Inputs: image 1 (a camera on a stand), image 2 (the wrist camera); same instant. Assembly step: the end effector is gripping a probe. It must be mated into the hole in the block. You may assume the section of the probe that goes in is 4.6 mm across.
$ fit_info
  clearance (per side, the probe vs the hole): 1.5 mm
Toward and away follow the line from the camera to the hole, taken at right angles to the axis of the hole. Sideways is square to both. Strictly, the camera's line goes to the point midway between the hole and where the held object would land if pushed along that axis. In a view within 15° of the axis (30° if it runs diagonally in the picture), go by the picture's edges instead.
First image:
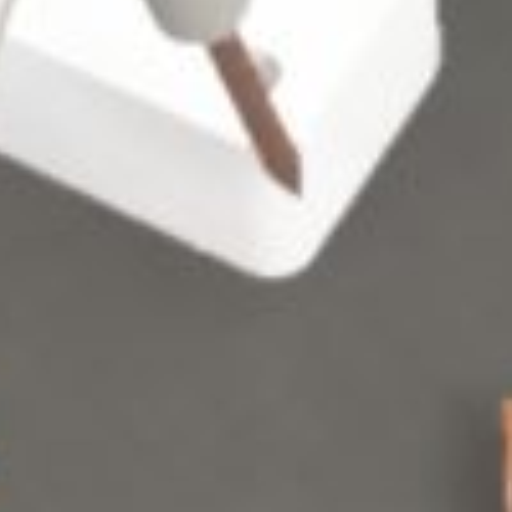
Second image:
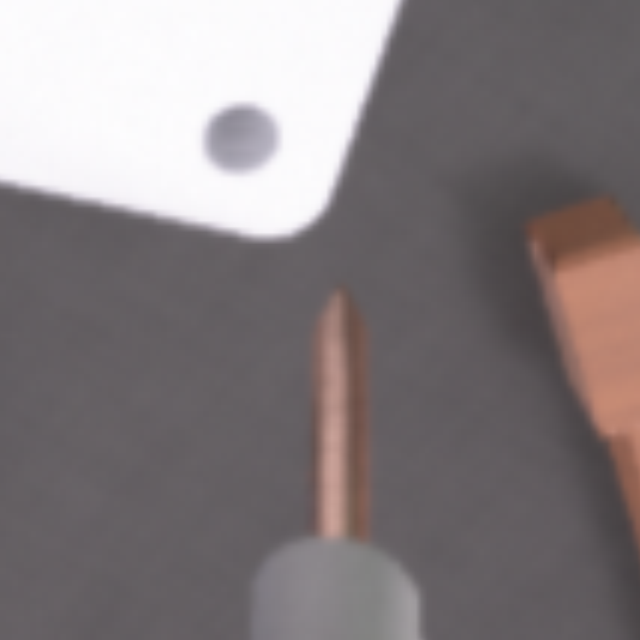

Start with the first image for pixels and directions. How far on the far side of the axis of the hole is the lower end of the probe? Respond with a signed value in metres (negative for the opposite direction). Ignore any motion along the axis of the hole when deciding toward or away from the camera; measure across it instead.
-0.0175
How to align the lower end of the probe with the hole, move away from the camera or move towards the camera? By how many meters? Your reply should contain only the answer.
0.0175 m away
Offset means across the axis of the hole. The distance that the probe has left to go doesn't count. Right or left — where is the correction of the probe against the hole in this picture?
Left
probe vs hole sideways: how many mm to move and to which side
4.7 mm, left
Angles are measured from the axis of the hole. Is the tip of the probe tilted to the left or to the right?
The tip is tilted to the right.
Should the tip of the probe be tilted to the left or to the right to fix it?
The tip should be tilted to the left.
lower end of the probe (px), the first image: (299, 196)
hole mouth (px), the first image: (251, 72)
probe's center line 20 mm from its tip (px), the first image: (252, 101)
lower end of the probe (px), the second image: (342, 286)
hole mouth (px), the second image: (241, 139)
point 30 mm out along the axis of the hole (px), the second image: (310, 327)
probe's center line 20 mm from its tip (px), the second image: (339, 426)
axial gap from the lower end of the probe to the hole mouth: 0.0002 m
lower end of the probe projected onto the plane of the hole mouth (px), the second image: (341, 285)
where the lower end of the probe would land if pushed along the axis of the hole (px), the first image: (299, 197)
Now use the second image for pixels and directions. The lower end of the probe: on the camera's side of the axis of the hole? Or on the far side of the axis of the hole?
far side
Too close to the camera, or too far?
Too far.
